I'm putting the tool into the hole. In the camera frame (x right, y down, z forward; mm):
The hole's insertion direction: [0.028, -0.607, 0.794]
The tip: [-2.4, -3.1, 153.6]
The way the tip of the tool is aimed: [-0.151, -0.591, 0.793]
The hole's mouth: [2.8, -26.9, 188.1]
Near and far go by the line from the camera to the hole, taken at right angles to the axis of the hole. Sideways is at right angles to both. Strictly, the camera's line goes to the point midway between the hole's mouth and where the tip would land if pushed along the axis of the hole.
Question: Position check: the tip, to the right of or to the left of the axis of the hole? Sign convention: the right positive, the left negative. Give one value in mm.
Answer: -4
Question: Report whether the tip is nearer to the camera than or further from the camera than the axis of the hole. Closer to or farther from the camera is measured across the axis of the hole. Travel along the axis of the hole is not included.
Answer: nearer
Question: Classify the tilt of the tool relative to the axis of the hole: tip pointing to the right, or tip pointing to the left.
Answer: left
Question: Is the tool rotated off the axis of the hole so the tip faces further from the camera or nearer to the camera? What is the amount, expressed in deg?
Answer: further, 1°
